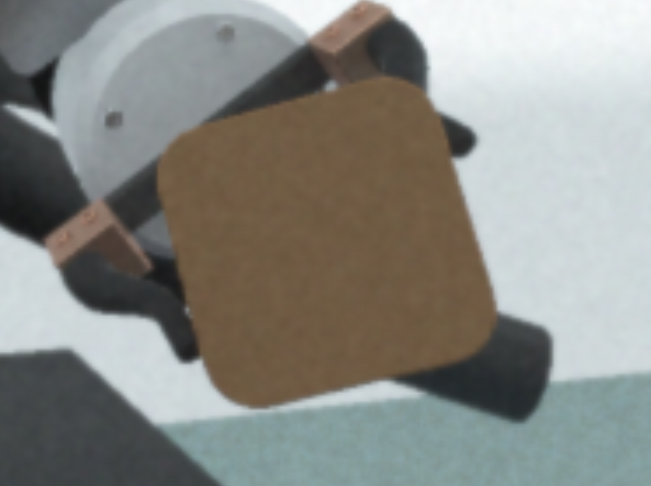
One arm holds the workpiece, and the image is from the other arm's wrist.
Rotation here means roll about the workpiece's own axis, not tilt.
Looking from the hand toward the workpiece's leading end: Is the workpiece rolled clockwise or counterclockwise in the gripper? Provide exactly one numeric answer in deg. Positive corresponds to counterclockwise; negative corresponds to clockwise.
+23
